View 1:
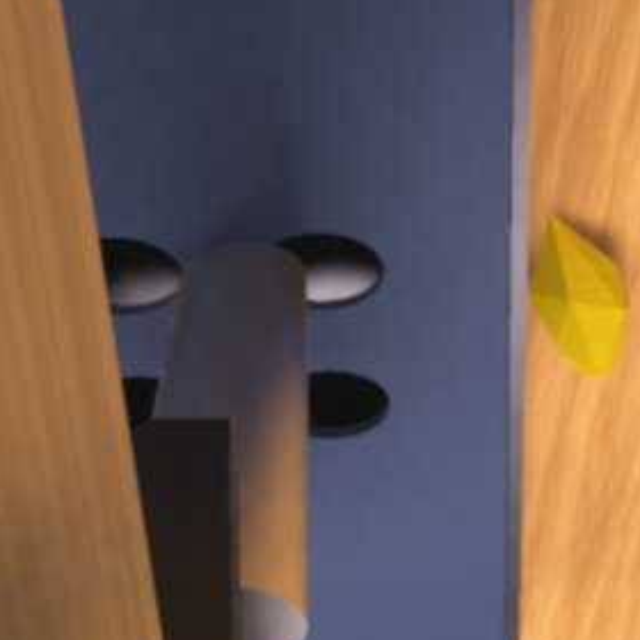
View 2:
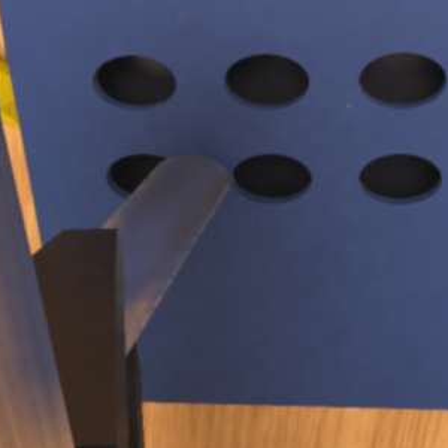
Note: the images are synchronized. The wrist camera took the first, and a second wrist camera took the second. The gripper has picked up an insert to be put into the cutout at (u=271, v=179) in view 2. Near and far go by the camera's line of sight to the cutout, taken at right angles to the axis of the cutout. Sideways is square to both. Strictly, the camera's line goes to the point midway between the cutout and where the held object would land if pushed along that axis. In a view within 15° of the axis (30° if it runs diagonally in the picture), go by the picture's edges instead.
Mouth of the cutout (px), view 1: (117, 276)
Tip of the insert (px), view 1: (244, 279)
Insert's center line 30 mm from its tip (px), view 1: (231, 407)
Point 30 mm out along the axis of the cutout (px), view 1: (55, 395)
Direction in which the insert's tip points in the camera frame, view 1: [-0.15, -0.49, 0.86]
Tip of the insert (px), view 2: (191, 179)
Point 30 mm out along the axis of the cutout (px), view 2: (253, 251)
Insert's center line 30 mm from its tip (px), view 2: (142, 243)
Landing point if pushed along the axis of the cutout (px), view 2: (192, 177)
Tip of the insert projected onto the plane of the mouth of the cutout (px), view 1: (245, 276)
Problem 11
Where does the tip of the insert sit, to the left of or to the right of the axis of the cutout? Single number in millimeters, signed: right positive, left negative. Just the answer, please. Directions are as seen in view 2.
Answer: -15.8
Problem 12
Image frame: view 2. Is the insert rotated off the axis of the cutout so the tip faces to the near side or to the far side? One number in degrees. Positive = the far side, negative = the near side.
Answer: 1
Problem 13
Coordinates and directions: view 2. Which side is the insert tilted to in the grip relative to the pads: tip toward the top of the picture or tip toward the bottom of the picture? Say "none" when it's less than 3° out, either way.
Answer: Down
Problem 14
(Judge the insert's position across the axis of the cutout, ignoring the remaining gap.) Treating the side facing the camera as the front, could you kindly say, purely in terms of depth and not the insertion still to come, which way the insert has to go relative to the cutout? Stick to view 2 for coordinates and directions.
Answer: Toward the front
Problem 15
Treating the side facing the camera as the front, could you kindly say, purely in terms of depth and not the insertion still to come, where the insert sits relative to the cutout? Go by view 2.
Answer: Behind it
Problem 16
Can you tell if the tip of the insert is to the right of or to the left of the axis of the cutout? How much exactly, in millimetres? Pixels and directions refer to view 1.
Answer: Right, 15.3 mm
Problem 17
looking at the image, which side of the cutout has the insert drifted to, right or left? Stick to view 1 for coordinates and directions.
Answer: right
